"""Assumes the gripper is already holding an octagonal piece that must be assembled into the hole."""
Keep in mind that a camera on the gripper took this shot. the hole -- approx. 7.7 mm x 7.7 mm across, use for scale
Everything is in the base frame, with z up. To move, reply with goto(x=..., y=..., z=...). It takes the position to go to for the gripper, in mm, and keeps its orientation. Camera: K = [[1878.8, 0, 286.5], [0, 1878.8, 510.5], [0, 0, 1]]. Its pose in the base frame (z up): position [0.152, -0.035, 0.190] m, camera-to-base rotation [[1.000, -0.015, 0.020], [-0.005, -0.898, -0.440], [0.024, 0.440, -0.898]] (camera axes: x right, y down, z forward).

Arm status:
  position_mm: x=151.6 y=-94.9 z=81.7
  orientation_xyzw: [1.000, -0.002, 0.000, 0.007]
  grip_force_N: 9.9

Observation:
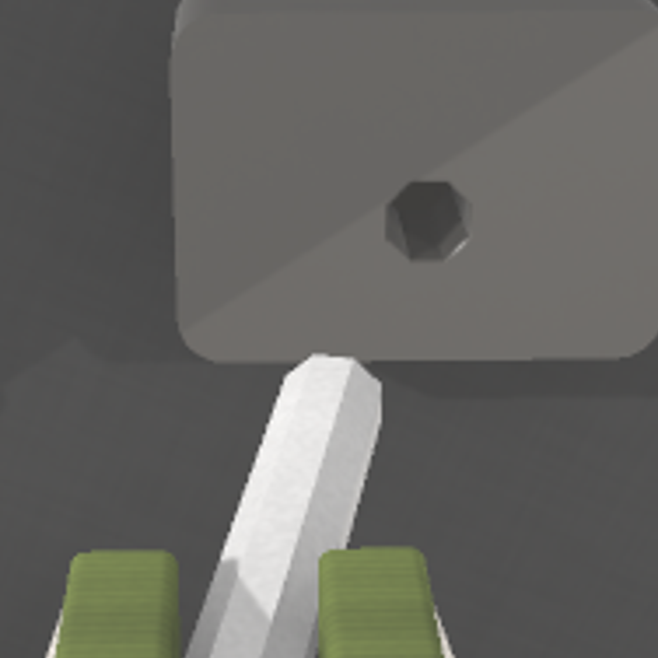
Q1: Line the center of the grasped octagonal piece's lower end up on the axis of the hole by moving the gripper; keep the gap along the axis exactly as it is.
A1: goto(x=162.3, y=-92.8, z=81.7)

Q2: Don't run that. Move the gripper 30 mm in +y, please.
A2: goto(x=151.6, y=-64.9, z=81.7)
